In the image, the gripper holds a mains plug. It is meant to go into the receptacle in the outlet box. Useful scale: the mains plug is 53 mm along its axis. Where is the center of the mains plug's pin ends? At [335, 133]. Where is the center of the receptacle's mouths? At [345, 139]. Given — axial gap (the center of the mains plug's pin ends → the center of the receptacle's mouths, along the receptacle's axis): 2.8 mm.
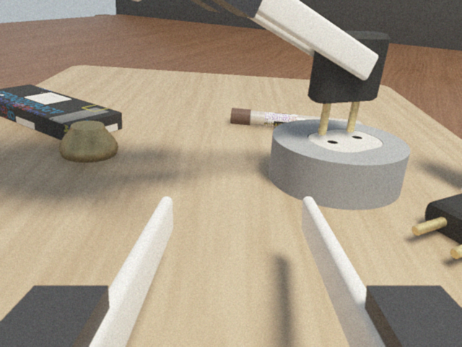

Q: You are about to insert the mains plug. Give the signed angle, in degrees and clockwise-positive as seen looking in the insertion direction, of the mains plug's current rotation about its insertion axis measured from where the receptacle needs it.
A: +8°
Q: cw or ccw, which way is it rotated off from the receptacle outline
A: cw
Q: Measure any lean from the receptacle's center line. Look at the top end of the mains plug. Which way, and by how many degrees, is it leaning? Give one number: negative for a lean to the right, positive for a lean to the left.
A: -2°
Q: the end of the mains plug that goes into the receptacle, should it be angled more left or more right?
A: right
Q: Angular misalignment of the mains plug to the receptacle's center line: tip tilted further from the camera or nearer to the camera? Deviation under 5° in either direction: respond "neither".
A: neither
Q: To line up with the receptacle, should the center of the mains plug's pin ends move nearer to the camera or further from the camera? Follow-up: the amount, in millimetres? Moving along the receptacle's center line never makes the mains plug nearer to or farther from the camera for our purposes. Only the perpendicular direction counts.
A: 0.7 mm nearer
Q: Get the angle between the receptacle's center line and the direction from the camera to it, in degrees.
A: 72
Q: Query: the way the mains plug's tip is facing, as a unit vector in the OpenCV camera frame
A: [-0.09, 0.90, 0.43]
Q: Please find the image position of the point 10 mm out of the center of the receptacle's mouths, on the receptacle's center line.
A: [348, 122]
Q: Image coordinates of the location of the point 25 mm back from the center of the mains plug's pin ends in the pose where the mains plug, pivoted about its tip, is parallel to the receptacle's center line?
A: [343, 87]
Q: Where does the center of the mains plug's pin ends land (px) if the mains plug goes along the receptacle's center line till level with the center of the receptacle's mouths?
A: [335, 137]
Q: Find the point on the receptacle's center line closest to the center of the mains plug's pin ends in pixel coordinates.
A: [345, 134]
